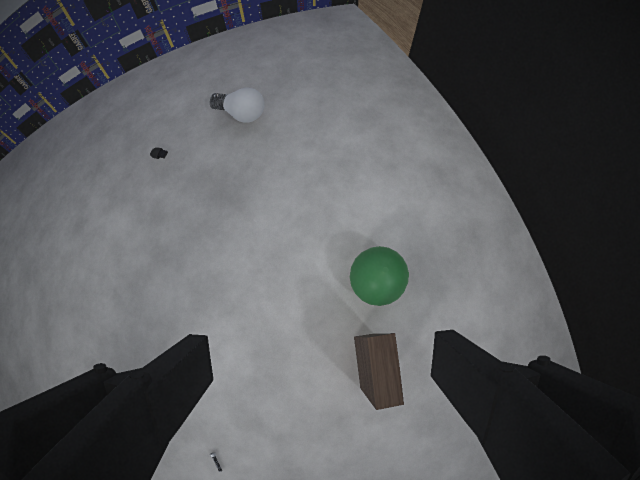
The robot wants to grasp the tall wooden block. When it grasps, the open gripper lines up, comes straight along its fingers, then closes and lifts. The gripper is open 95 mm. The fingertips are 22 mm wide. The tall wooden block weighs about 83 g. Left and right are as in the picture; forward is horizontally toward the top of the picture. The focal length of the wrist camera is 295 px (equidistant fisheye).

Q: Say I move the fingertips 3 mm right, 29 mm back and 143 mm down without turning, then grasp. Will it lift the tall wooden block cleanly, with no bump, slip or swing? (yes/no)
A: no

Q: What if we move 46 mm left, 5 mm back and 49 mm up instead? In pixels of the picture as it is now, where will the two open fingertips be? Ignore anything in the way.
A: (50, 358) and (329, 398)

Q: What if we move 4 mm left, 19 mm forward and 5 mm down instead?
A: (208, 315) and (419, 312)

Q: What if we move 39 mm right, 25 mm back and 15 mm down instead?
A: (303, 412) and (489, 391)

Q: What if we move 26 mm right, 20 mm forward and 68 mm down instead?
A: (288, 323) and (431, 316)

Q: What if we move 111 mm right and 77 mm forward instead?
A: (447, 195) and (572, 201)

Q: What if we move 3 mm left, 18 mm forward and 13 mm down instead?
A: (216, 319) and (416, 316)

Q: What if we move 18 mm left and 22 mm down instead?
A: (193, 352) and (382, 354)

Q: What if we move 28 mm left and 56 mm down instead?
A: (201, 348) and (354, 351)
